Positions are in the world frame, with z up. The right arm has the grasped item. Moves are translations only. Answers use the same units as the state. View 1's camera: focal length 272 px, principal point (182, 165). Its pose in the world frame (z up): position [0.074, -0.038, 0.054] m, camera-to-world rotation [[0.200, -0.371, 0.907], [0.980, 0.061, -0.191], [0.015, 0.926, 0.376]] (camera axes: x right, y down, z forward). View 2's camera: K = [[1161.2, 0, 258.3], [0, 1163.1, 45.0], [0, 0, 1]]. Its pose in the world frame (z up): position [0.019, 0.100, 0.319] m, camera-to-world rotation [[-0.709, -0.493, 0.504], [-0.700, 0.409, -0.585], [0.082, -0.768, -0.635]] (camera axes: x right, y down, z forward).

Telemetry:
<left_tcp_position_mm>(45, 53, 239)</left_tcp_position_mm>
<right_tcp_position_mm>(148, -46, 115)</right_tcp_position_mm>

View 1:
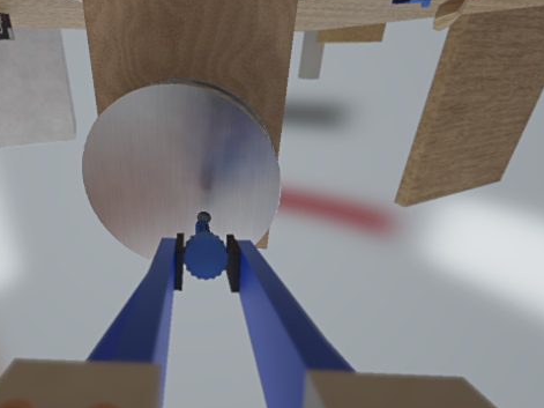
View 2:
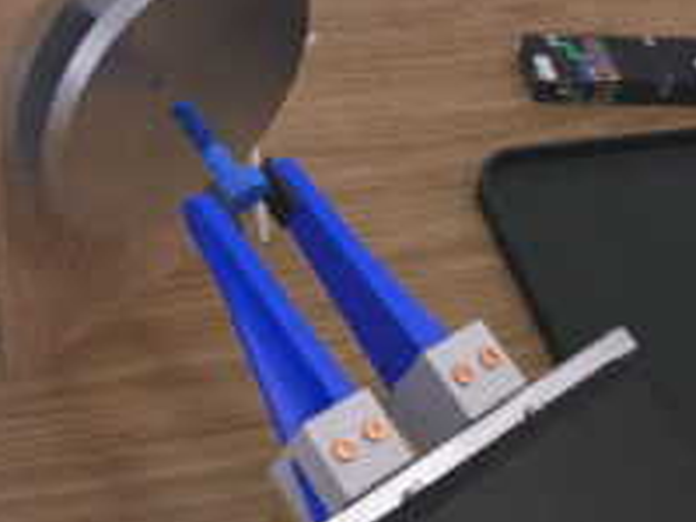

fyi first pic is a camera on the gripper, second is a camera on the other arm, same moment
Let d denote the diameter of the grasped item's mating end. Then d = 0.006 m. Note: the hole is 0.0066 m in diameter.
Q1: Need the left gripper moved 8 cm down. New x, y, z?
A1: (45, 53, 159)
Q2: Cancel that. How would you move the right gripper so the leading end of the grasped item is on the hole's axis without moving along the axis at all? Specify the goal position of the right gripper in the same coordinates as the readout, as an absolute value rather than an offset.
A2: (148, -46, 117)
